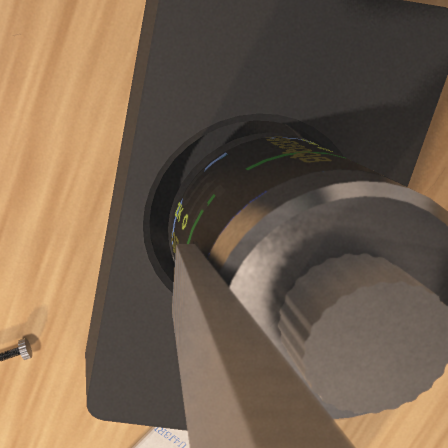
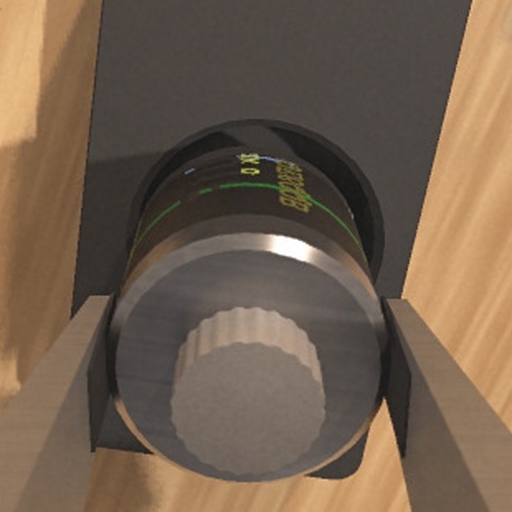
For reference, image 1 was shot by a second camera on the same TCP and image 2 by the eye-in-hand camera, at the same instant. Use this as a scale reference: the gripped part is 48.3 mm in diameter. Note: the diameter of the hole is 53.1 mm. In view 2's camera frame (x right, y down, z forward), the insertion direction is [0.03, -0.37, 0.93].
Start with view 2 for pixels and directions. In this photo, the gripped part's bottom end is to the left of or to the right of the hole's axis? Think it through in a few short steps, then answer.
Leading end at (246, 249), hole at (254, 244)
Gap along the axis ≈ 2.1 mm
Pushed straight in, it lands at (246, 246)
Its miss has a component of 7.9 px to the left
Scale that way ≈ 4.54 px/mm
Offset = 7.9 / 4.54 = 1.7 mm
Final answer: left
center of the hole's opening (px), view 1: (249, 222)
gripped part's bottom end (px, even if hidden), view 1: (258, 223)
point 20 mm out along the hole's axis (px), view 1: (272, 248)
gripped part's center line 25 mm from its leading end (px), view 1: (290, 257)
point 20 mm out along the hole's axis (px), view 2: (255, 281)
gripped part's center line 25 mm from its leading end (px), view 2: (247, 298)
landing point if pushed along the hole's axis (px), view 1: (256, 220)
